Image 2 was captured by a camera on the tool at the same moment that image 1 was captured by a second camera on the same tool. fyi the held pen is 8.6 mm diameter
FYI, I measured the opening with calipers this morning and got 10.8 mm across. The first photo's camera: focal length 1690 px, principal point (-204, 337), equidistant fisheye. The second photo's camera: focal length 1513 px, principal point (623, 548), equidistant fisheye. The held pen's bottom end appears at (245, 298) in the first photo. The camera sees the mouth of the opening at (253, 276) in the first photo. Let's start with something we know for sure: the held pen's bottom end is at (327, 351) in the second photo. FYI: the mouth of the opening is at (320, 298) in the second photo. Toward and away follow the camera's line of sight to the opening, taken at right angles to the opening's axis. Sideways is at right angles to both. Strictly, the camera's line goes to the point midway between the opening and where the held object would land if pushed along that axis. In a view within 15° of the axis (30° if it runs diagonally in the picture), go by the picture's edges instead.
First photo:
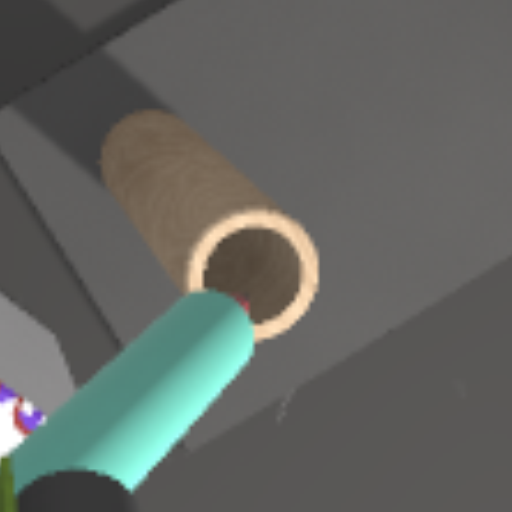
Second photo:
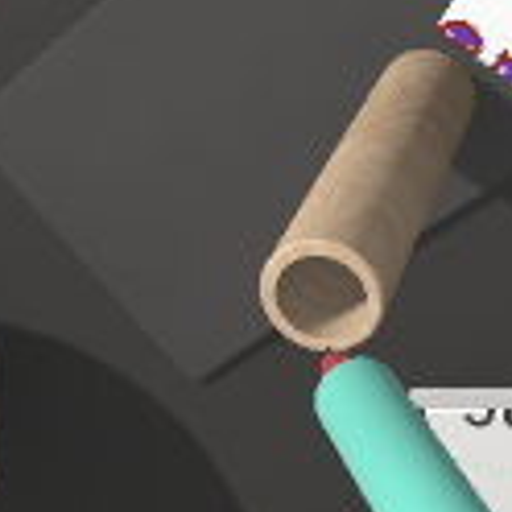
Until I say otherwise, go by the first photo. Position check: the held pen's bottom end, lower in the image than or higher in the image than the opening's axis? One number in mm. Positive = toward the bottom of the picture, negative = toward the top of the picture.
-1

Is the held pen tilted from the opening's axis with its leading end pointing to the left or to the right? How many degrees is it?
Right, 29°

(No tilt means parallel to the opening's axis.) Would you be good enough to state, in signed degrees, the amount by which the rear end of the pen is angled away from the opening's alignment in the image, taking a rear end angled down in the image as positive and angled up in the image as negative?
+4°

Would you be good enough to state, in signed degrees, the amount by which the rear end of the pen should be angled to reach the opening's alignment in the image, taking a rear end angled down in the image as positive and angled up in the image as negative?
-4°

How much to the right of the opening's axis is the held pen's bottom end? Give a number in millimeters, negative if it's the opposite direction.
-3

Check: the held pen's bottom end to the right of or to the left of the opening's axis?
Left
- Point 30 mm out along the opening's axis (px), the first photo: (329, 364)
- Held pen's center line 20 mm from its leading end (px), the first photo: (180, 363)
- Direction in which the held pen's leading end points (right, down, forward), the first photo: [0.51, -0.31, 0.80]
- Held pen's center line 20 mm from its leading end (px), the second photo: (380, 434)
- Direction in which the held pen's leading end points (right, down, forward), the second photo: [-0.42, -0.50, 0.76]
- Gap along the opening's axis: 11 mm
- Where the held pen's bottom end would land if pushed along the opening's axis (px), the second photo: (350, 302)
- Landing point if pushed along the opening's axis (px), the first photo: (222, 270)
